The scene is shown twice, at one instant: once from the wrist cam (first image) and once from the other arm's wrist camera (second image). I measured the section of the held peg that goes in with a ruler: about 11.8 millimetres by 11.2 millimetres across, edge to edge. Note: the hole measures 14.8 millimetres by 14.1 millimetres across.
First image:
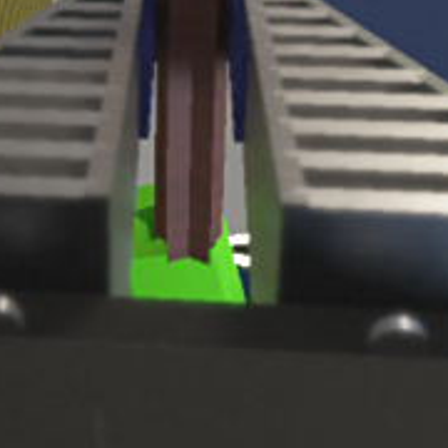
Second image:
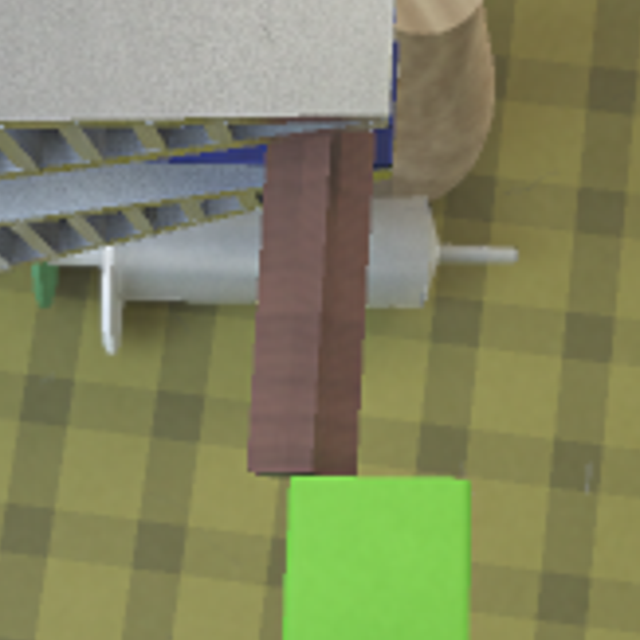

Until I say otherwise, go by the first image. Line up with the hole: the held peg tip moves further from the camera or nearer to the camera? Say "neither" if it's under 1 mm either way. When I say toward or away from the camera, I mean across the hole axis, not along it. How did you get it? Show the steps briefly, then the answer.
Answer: The first image: tip at [188, 243], hole at [168, 216]
The second image: tip at [297, 476], hole at [380, 502]
Let g be the gap along the axis, d the offset away from the first image's camera, and s the offset to the right in the first image
s ≈ 2.1 mm
In the first image it looks -5.1 mm out along the axis: 0.75 g + 0.66 d - 0.01 s = -5.1
In the second image it looks -8.8 mm across the axis (right is positive): 0.98 d + 0.19 s = -8.8
Solving: g = 1.5 mm, d = -9.4 mm
So: Further
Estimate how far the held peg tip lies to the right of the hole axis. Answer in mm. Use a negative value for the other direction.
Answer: +2.1
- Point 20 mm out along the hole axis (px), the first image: [143, 127]
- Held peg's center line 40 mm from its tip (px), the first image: [192, 40]
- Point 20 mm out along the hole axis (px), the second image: [385, 330]
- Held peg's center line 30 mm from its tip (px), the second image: [313, 198]
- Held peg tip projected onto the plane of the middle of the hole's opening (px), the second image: [296, 489]
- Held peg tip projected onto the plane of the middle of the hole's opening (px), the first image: [189, 249]
